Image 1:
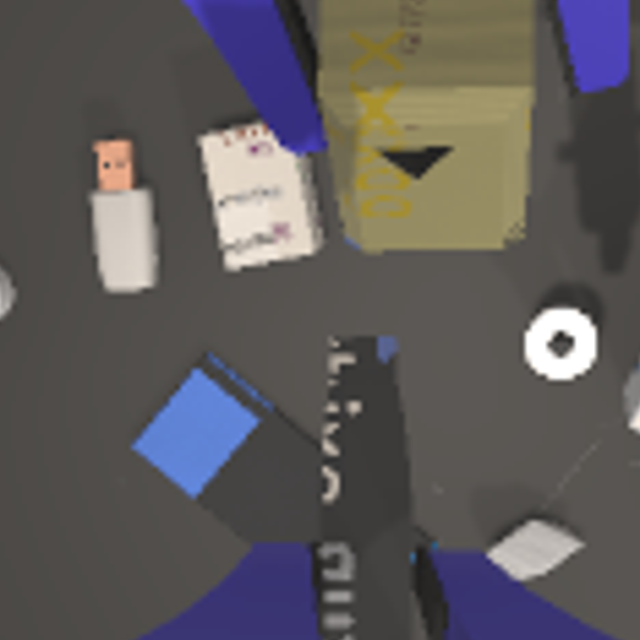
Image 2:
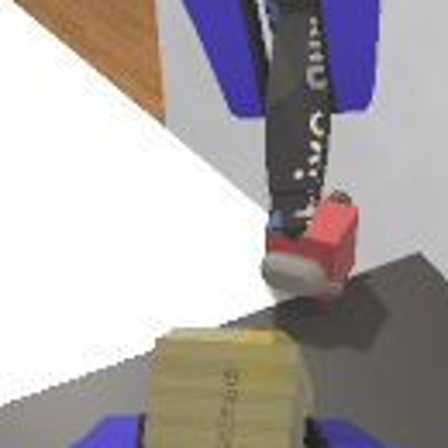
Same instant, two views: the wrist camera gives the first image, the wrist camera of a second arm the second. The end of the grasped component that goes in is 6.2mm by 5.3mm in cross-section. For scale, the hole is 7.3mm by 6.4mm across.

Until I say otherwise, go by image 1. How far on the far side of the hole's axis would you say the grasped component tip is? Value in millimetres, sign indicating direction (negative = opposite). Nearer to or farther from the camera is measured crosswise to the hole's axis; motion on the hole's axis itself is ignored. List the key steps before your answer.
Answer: Image 1: tip at (363, 342), hole at (414, 159)
Image 2: tip at (291, 232), hole at (244, 340)
Let g be the gap along the axis, d the offset away from image 1's camera, and s the offset to the right in image 1
s ≈ -4.4 mm
In image 1 it looks 17.2 mm out along the axis: 0.89 g + 0.46 d + 0.01 s = 17.2
In image 2 it looks 16.2 mm out along the axis: 0.97 g - 0.23 d - 0.05 s = 16.2
Solving: g = 17.4 mm, d = 3.8 mm
So: 3.8
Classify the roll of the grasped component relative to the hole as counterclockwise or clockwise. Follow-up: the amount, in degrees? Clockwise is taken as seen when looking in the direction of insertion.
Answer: Can't tell exactly from this view: probably between 11° clockwise and 29° counterclockwise. I'd look again from closer, or from another side.
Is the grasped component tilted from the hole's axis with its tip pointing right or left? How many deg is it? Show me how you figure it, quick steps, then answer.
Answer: Tip at (363, 342)
20 mm back along its center line: (367, 545)
If it were straight, that would be at (357, 541)
The difference has a component of 10.1 px right
At about 10.63 px/mm, that's 10.1 / 10.63 = 1.0 mm
Its rear end leans asin(1.0 / 20) = 3° that way, so its tip points left
So: 3° left
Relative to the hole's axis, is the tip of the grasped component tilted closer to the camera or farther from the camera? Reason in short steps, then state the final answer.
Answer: If it were straight, the grasped component would be seen about 69° from end-on
It's seen about 74° from end-on
Its rear end leans 74 - 69 = 5° farther from the camera, so its tip points closer to the camera
So: closer
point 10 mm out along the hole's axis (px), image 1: (412, 255)
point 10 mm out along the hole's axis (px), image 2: (251, 272)
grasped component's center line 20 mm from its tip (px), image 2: (299, 108)
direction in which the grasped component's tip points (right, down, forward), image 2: [-0.09, 0.98, -0.19]
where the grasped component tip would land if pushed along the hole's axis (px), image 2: (279, 348)
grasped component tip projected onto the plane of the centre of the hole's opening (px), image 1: (368, 178)
